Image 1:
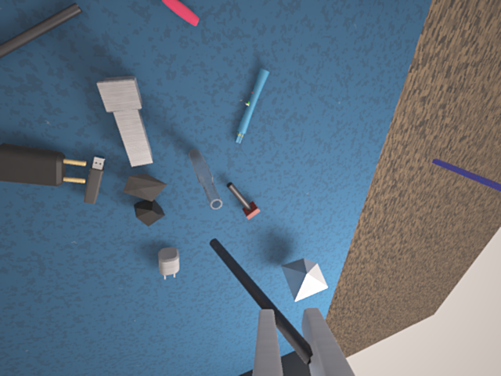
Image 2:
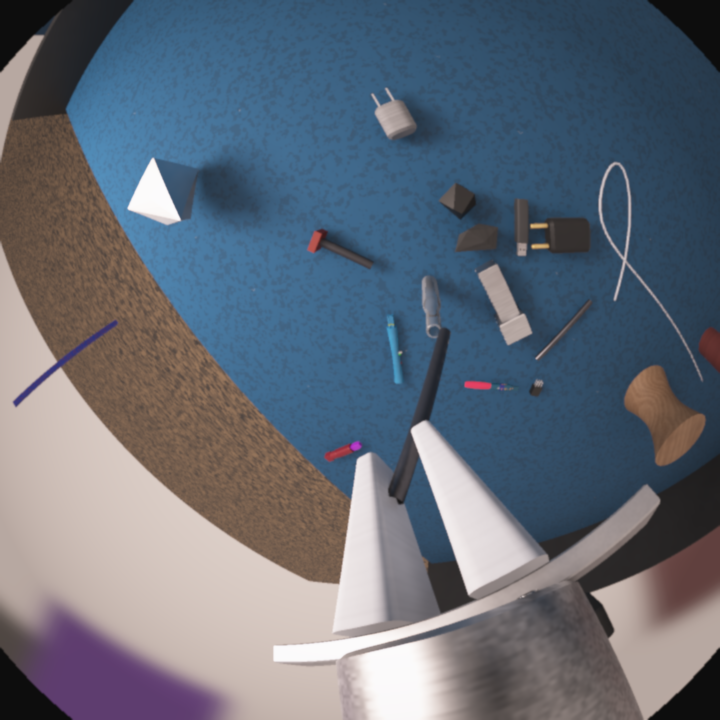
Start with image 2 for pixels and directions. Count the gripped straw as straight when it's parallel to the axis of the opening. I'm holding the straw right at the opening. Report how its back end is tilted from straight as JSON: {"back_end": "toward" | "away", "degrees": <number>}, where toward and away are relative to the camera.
{"back_end": "away", "degrees": 8}
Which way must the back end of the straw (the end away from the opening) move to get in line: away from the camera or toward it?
Toward it
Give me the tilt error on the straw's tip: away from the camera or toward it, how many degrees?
Toward the camera, 8°
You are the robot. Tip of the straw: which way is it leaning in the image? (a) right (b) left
a
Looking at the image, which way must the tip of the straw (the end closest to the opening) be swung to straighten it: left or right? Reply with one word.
left
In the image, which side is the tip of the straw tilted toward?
Right
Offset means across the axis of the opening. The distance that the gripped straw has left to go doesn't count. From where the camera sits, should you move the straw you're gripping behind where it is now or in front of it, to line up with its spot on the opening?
Behind
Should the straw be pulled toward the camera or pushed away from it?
pushed
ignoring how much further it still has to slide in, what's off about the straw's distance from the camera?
it's too close
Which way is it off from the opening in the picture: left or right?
Right
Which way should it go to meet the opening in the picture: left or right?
Left
